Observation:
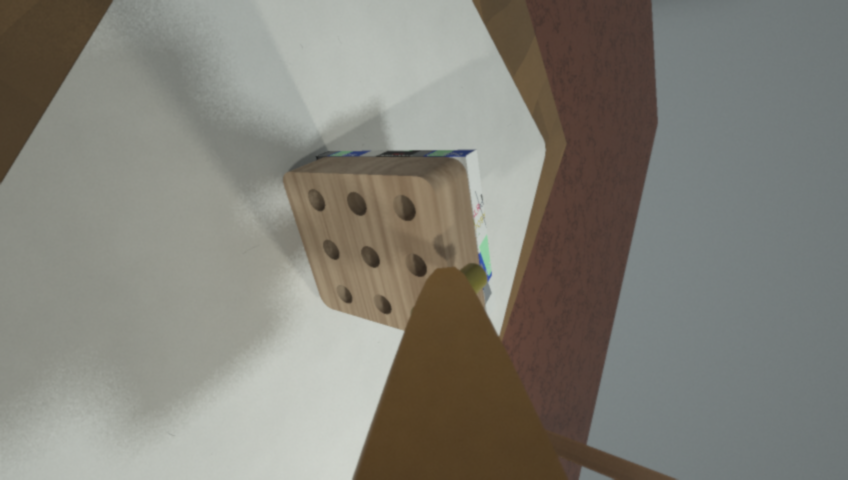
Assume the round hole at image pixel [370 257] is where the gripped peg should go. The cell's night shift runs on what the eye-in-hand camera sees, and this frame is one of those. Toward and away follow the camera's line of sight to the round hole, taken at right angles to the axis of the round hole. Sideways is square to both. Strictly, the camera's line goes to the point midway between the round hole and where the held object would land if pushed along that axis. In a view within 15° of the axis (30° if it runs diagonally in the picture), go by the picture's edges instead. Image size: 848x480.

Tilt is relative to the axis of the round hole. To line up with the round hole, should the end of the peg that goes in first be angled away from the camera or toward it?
toward
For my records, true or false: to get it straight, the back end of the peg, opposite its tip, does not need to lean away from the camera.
False
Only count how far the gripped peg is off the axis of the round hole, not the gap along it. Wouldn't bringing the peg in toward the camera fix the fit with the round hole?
No
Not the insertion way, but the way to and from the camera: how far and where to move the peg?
43.0 mm farther from the camera
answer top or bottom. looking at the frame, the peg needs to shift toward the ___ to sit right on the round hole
top
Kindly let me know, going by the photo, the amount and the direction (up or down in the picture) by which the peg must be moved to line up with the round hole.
Up, 31.7 mm
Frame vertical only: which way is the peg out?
Toward the bottom
